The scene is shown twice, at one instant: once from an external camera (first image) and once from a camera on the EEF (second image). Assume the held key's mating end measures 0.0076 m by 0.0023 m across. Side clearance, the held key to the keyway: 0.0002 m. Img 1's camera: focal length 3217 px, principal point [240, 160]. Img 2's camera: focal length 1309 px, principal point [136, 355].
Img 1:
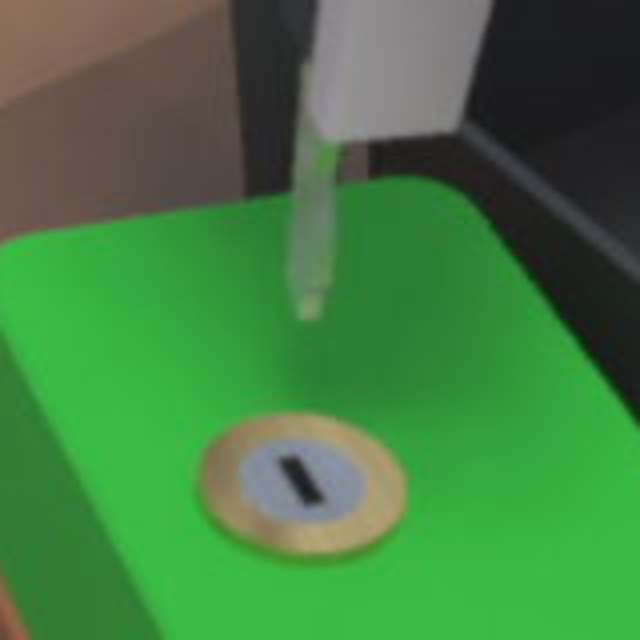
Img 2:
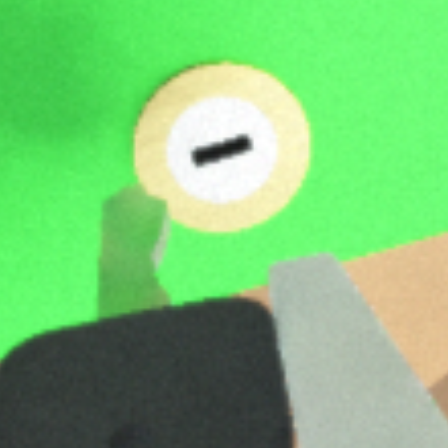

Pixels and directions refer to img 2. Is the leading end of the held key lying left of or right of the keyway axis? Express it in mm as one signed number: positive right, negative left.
-10.7
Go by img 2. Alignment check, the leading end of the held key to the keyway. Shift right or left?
right
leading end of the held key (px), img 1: [305, 312]
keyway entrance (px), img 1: [301, 481]
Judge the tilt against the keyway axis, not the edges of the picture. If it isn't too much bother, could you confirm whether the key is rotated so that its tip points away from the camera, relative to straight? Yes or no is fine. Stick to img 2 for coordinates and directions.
No
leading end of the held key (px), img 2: [136, 193]
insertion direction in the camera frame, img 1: [-0.10, 0.81, 0.58]
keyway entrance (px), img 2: [221, 150]
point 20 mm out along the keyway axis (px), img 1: [323, 332]
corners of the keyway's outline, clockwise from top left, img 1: [274, 459], [297, 454], [327, 503], [304, 507]
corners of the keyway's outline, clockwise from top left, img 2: [188, 150], [249, 131], [255, 151], [194, 169]
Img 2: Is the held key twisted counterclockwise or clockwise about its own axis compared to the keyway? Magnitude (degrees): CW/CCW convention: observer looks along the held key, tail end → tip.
clockwise, 5 deg
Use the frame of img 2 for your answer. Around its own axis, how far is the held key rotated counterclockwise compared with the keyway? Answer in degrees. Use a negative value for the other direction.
-5
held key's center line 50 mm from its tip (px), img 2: [136, 440]
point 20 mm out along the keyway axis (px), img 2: [231, 211]
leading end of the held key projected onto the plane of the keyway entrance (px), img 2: [136, 151]
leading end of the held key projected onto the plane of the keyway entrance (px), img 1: [290, 415]
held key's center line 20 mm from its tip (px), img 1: [319, 157]
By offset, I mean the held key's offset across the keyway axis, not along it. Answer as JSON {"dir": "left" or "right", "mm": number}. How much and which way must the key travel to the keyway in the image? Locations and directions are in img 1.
{"dir": "right", "mm": 2.2}
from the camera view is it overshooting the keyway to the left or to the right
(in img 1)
to the left
